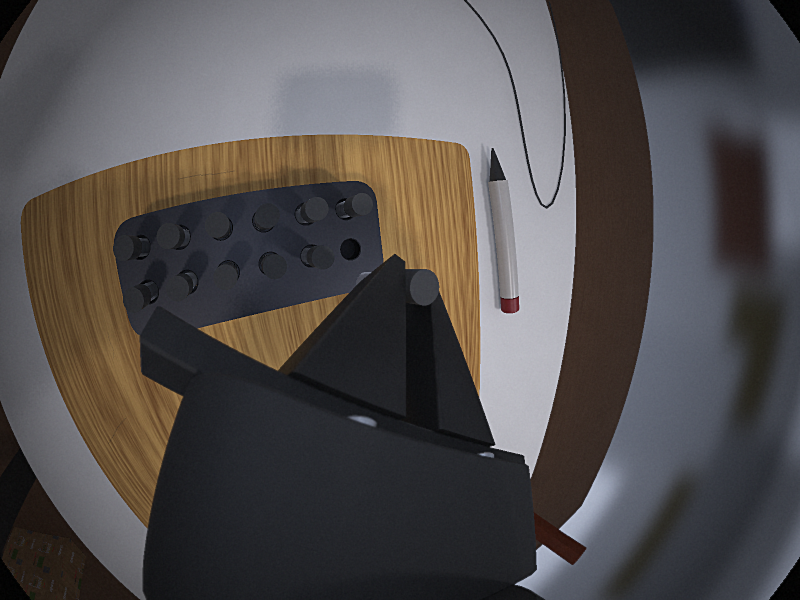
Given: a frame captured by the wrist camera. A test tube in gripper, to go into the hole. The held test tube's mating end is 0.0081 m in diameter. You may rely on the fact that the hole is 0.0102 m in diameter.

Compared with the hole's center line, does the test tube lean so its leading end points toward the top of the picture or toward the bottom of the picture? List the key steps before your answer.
Leading end at (365, 282)
30 mm back along its center line: (410, 286)
If it were straight, that would be at (407, 295)
The difference has a component of 9.5 px toward the top of the picture
At about 3.51 px/mm, that's 9.5 / 3.51 = 2.7 mm
Its back end leans asin(2.7 / 30) = 5° that way, so its leading end points toward the bottom of the picture
=> Down

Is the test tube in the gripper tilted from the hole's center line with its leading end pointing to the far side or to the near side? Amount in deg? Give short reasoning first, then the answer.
If it were straight, the test tube would be seen about 24° from end-on
It's seen about 25° from end-on
Its back end leans 25 - 24 = 1° to the far side, so its leading end points to the near side
=> Near side, 1°

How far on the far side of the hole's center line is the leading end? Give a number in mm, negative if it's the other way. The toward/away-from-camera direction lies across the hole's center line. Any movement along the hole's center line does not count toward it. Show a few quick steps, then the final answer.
Leading end at (365, 282), hole at (350, 249)
Gap along the axis ≈ 37.2 mm
Pushed straight in, it lands at (335, 273)
Its miss has a component of 11.4 px to the near side
Scale that way ≈ 1.92 px/mm
Offset = 11.4 / 1.92 = 5.9 mm
=> -5.9

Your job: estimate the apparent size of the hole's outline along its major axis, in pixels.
21 px

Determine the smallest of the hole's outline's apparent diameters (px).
19 px

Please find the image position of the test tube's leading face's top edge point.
(366, 273)

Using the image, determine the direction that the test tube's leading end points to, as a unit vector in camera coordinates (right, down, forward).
[-0.53, -0.08, 0.85]
